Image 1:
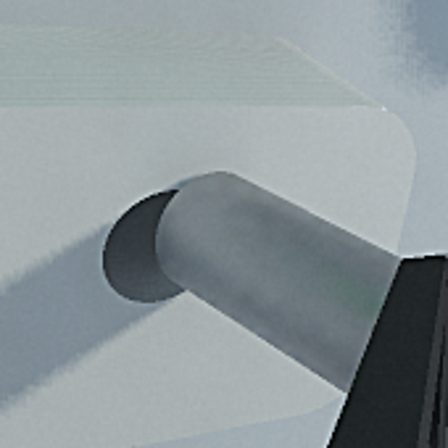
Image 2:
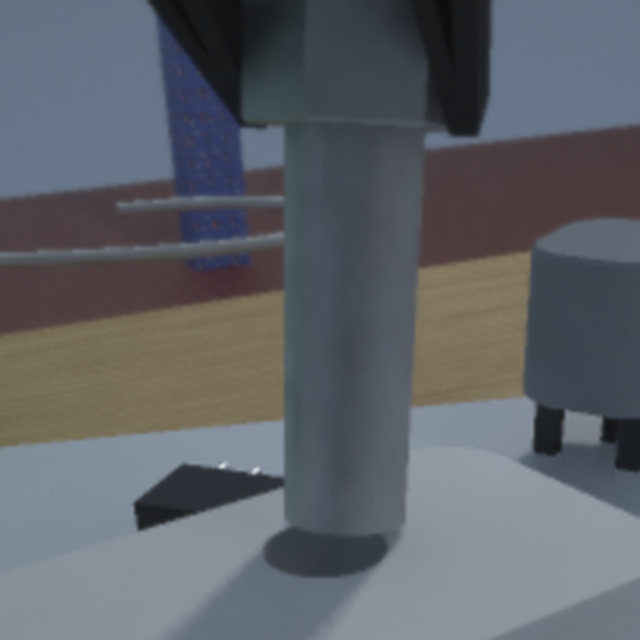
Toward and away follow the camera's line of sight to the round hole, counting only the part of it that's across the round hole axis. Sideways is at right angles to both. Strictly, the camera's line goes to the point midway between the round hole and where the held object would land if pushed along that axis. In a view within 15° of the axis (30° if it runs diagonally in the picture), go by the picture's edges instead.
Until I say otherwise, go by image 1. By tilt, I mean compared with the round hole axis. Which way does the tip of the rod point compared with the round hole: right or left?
Left

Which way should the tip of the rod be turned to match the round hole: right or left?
Right

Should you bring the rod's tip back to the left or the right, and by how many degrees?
The right, 10°

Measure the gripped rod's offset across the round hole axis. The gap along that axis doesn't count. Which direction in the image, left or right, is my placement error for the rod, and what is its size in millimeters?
Right, 6.4 mm

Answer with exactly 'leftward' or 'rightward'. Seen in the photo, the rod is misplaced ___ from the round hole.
rightward
